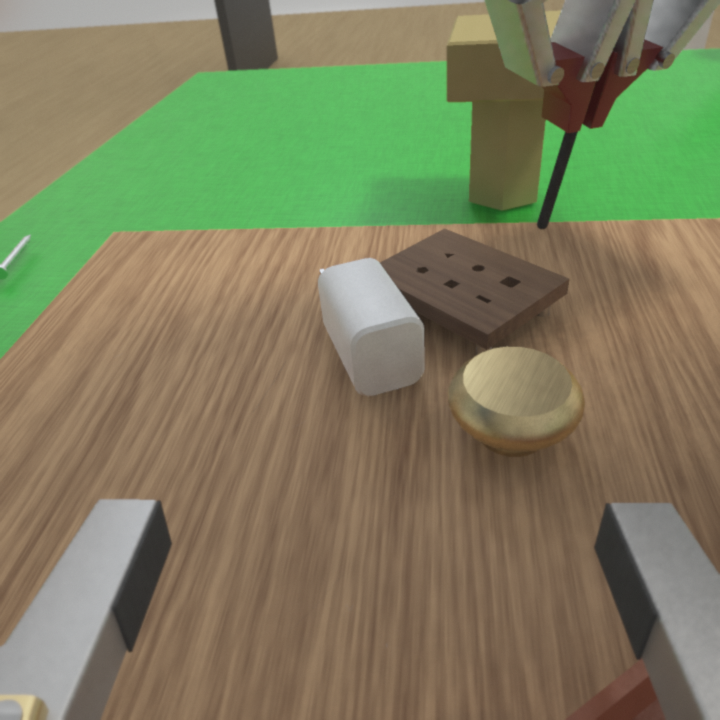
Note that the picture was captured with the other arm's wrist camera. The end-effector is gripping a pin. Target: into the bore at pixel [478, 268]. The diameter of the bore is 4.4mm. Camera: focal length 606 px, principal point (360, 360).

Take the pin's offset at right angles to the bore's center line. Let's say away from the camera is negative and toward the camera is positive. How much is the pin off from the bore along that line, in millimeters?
-16.8 mm
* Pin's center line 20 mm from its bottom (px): (556, 178)
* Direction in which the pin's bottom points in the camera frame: [-0.06, 0.72, 0.70]
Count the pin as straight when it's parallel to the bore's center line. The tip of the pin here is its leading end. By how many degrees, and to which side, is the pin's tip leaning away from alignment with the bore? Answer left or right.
9 degrees, left
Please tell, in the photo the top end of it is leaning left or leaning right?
right
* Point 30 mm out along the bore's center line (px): (482, 189)
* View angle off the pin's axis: 61 deg
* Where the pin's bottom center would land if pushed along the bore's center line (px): (538, 247)
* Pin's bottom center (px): (541, 228)
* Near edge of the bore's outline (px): (477, 271)
